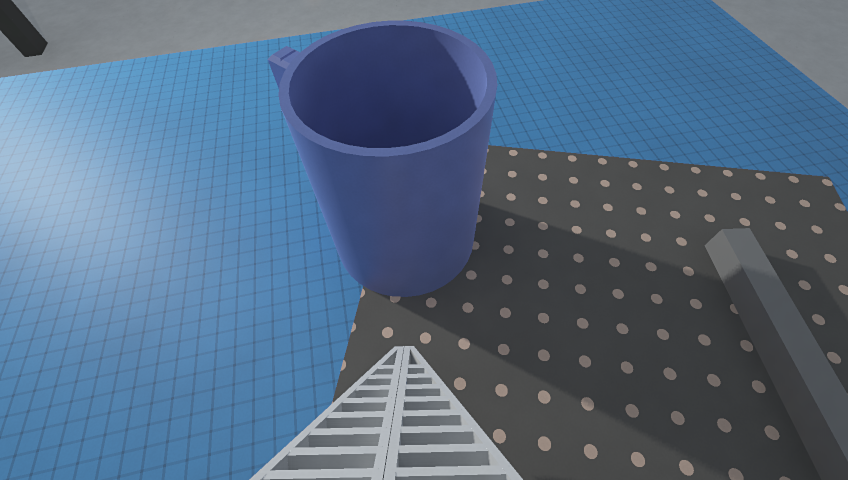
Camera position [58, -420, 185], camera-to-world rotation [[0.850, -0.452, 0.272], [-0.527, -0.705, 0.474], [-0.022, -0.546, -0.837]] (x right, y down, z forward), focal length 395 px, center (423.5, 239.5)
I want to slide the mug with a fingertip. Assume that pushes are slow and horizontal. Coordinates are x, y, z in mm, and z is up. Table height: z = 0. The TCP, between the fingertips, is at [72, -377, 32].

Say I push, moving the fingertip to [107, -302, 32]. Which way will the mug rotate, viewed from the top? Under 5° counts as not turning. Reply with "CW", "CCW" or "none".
none

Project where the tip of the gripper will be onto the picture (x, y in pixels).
[389, 194]

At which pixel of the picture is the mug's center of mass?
[389, 177]

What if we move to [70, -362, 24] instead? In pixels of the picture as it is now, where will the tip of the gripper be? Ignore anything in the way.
[384, 338]

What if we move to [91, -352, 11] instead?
[414, 306]

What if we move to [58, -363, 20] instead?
[360, 358]
